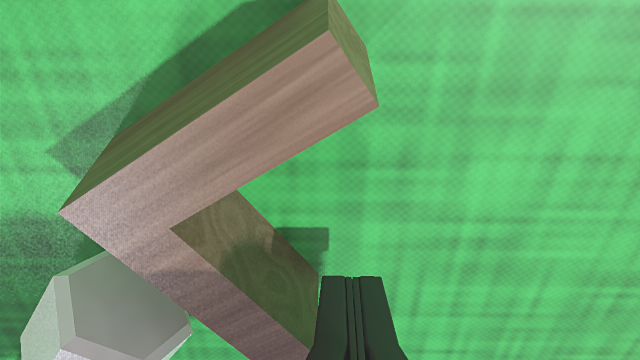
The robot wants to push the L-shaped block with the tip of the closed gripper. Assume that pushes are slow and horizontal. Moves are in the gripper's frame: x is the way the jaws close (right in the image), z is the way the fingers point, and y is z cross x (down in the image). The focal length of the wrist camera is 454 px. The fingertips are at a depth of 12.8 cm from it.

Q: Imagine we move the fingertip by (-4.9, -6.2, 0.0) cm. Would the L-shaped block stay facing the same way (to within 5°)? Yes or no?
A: No

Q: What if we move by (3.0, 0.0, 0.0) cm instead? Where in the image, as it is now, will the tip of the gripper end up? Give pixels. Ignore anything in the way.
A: (456, 290)

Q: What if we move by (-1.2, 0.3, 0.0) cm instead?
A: (308, 295)

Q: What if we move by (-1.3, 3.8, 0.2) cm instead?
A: (304, 359)

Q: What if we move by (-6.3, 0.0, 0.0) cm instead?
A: (127, 285)
